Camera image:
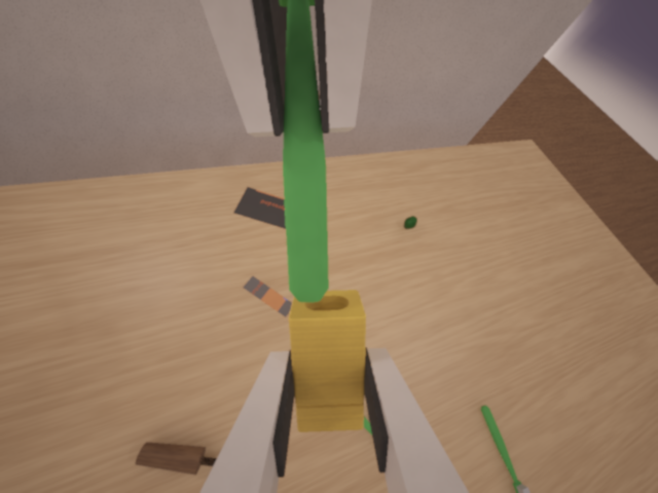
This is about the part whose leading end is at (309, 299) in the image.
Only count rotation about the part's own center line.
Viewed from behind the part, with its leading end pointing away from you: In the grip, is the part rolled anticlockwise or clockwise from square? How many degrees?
0°

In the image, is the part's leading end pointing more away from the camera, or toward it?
away

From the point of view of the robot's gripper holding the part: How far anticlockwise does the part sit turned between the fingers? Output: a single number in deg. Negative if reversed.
0

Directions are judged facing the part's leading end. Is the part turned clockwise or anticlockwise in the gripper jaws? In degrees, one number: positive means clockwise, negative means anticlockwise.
0
